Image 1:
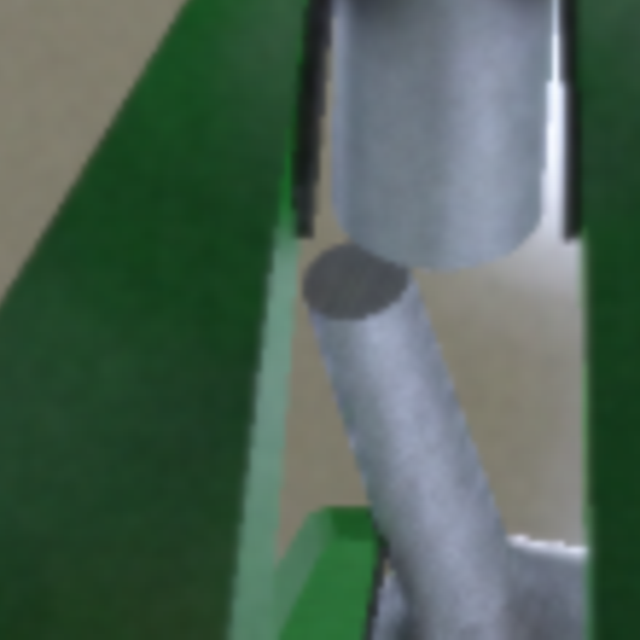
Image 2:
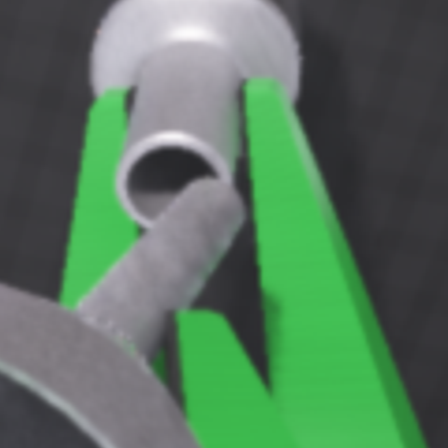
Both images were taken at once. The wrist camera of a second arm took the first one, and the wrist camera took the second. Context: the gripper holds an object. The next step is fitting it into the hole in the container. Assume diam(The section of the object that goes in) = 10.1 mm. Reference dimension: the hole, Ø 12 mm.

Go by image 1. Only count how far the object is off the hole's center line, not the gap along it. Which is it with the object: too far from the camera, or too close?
Too far from the camera, 1.4 mm.
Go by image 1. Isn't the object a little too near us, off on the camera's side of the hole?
No
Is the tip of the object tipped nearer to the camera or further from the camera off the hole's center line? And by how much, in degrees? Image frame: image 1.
nearer, 7°
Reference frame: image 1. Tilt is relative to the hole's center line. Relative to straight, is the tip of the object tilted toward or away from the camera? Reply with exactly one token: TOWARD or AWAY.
TOWARD
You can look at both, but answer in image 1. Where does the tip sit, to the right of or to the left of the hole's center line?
left
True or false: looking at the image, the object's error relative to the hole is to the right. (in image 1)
False
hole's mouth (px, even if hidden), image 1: (437, 206)
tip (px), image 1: (356, 279)
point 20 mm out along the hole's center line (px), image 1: (430, 408)
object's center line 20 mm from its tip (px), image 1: (411, 443)
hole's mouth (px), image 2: (173, 187)
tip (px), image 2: (212, 209)
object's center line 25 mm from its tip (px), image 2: (142, 299)
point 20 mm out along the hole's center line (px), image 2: (156, 272)
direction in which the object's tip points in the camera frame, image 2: [0.37, -0.20, 0.91]
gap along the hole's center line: 8.3 mm
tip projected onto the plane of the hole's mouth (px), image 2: (217, 175)
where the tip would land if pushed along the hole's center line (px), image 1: (357, 192)
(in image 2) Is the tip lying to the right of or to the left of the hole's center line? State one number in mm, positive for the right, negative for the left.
+5.2
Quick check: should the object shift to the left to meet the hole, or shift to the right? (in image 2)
It should shift to the left.
